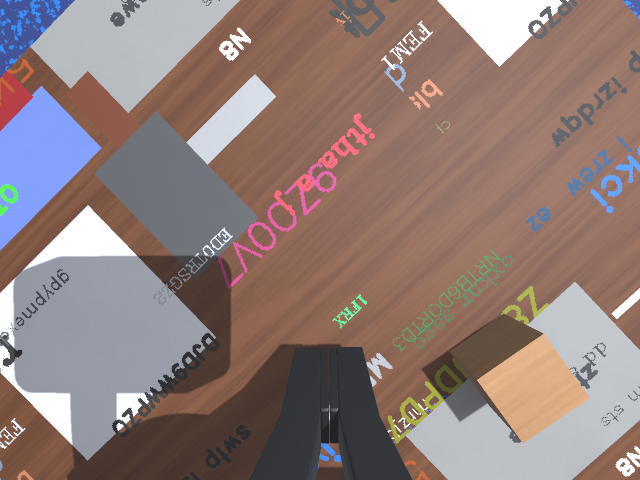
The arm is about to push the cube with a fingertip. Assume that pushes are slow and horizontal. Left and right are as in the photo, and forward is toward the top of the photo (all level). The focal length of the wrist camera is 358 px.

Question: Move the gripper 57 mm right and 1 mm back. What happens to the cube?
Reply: It slides, and turns clockwise by about 15° (seen from above).
